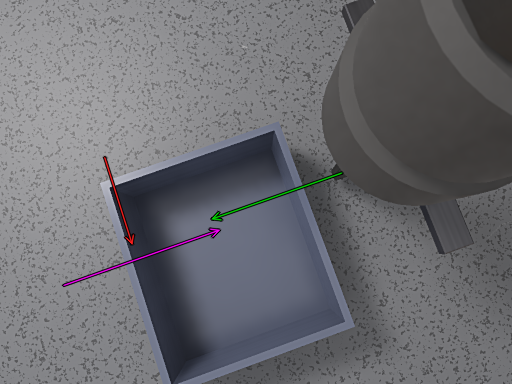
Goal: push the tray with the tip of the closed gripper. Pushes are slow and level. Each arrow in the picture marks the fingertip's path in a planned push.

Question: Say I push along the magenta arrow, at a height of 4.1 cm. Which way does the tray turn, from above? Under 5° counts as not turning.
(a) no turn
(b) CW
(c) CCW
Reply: b
